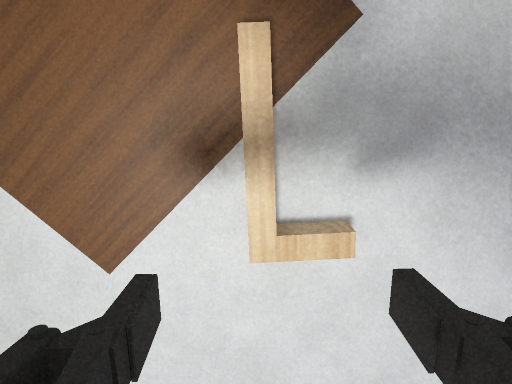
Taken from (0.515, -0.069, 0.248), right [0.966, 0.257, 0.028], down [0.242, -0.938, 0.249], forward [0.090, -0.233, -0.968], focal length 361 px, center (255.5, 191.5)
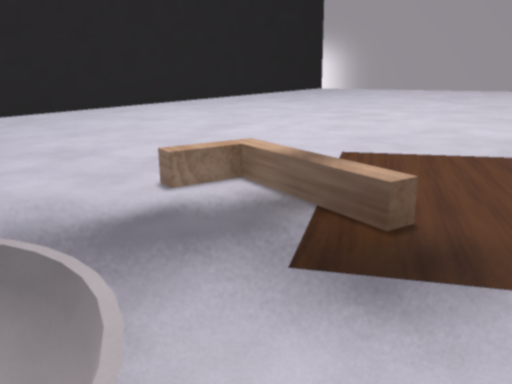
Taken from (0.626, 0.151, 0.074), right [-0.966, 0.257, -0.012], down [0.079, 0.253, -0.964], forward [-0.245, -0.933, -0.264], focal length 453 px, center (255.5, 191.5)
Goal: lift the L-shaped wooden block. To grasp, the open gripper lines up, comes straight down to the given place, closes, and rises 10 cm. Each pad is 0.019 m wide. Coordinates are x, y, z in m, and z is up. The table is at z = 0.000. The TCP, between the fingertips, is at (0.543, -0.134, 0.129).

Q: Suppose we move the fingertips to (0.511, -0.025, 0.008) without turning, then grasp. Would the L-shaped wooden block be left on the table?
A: No.
